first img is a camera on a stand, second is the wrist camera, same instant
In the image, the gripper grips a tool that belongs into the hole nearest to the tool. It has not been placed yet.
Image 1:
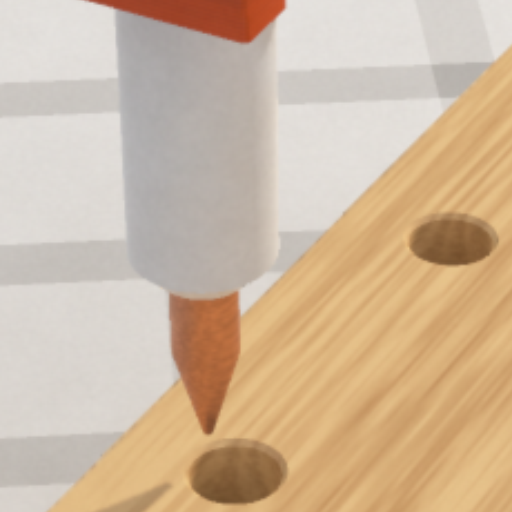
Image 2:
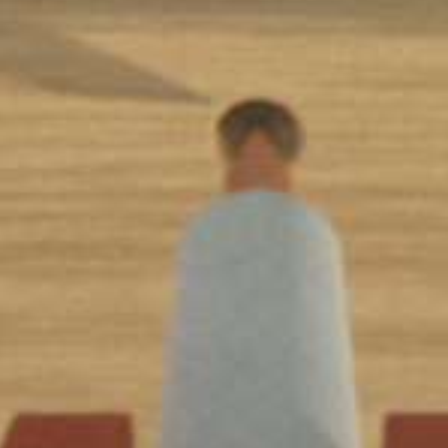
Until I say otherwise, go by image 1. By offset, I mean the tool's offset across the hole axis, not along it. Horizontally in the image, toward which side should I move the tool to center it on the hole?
The right.
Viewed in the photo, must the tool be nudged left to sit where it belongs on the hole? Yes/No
No
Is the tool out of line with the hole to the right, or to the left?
left
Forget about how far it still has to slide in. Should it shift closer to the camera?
Yes
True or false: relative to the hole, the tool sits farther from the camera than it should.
True
